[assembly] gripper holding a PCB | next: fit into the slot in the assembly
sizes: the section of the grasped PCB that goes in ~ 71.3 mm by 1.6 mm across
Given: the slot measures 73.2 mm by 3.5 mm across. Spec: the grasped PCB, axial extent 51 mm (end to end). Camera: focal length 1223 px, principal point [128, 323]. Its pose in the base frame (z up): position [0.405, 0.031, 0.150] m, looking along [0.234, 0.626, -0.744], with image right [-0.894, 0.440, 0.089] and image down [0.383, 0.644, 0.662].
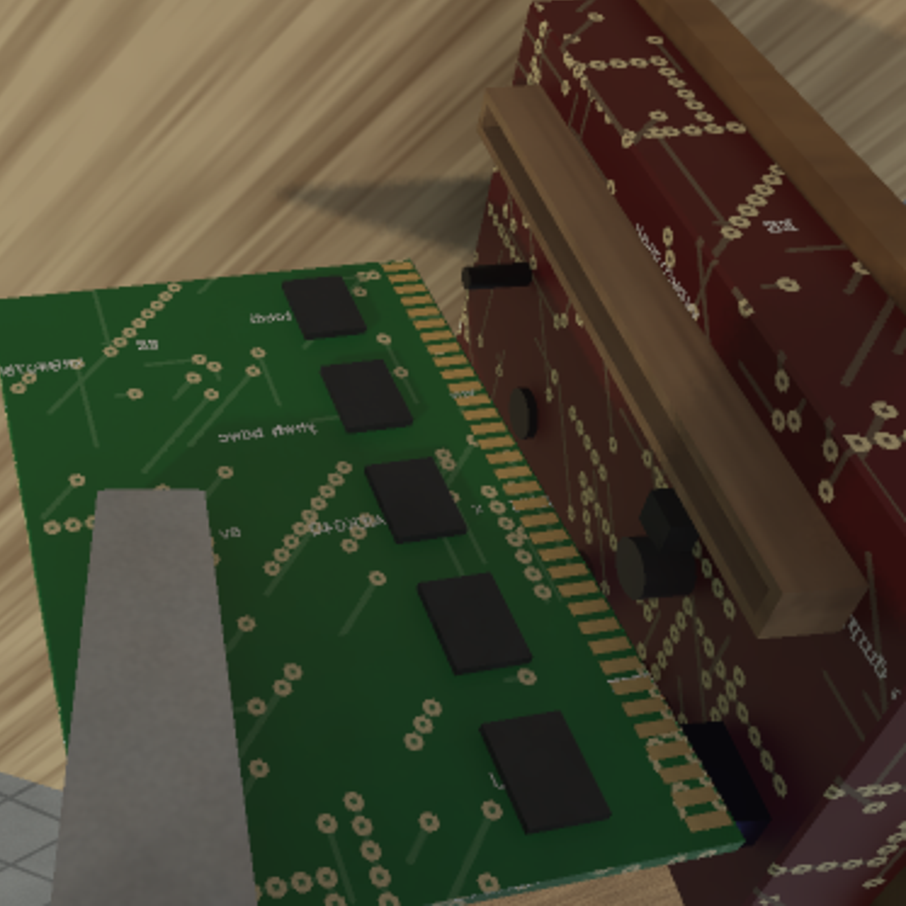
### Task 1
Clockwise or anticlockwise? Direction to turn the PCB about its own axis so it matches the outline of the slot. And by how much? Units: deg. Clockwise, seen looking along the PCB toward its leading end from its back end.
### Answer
1 degree anticlockwise
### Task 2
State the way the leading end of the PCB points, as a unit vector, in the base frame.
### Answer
[-0.87, 0.48, -0.11]
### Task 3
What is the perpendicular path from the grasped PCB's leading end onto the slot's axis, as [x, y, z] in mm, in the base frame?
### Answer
[-4.4, -9.4, -15.3]
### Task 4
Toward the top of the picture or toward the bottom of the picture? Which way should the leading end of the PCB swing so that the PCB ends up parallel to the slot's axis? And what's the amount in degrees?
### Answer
2 degrees down
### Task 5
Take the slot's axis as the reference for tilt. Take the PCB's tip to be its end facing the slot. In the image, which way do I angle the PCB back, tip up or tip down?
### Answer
Tip down
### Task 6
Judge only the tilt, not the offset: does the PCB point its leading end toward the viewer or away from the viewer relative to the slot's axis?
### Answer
away
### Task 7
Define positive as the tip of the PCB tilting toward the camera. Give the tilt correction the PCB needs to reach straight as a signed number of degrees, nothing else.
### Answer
7
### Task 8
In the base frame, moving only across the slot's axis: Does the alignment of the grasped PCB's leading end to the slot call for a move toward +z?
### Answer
no
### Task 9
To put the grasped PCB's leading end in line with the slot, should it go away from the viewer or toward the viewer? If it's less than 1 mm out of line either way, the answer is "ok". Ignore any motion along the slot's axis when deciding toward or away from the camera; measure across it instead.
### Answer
away
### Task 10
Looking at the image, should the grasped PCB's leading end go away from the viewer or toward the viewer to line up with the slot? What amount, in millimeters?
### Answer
2.8 mm away
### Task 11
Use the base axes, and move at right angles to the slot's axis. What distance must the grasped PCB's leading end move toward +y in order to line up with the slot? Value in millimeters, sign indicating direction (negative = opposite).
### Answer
-9.4
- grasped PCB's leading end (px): [541, 493]
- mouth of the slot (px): [592, 306]
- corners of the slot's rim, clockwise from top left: [486, 103], [769, 589], [754, 615], [481, 127]
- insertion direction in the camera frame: [1.00, -0.07, 0.06]
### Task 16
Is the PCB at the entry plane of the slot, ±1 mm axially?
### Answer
no
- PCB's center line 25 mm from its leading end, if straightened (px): [291, 513]
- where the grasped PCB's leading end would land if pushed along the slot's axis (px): [625, 486]
